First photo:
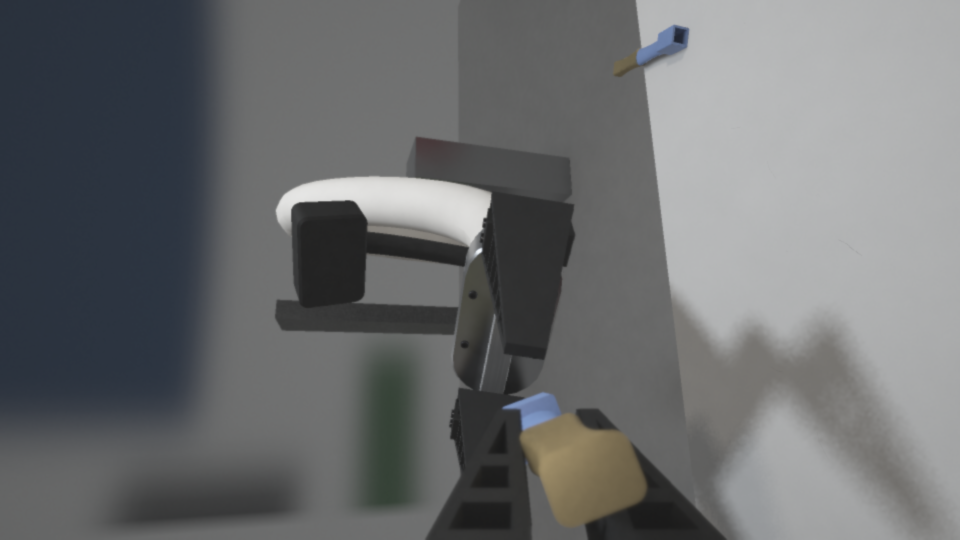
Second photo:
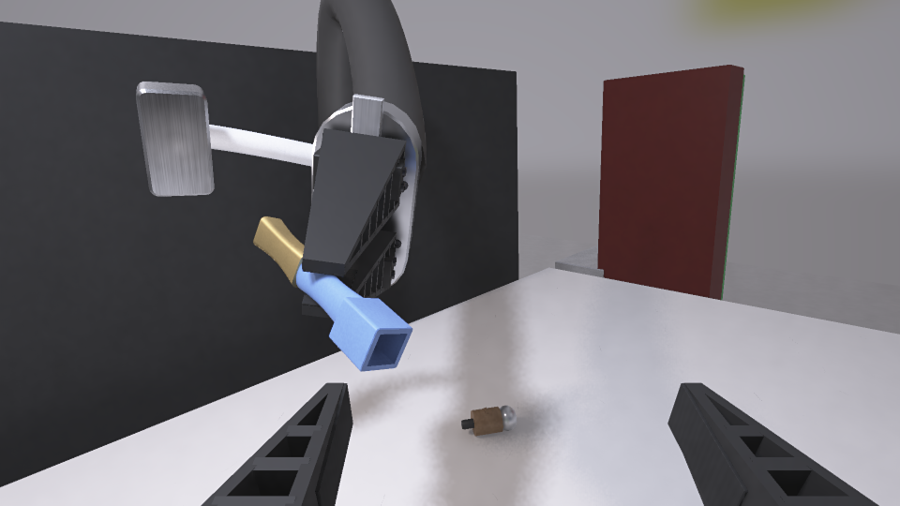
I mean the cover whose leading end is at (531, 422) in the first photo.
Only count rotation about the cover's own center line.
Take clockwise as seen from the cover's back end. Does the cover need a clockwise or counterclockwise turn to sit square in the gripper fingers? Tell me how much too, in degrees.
20° clockwise
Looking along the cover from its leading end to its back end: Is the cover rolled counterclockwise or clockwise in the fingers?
clockwise
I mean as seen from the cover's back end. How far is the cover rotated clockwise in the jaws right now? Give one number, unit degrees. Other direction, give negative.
-20
